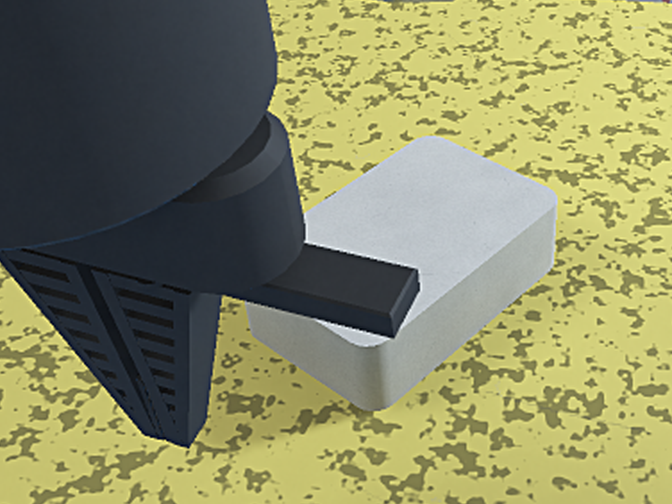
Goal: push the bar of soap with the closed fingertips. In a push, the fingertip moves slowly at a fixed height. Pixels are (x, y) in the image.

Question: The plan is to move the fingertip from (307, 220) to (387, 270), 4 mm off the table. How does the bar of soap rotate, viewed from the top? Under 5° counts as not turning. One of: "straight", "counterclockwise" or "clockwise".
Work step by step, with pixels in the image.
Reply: In the image, it goes mostly right.
The center of mass is at (404, 262). Projected to the push's height, it's at (405, 283).
The push's line passes through the center of mass.
Pushing right, through the center of mass, slides it with almost no turn.
Answer: straight
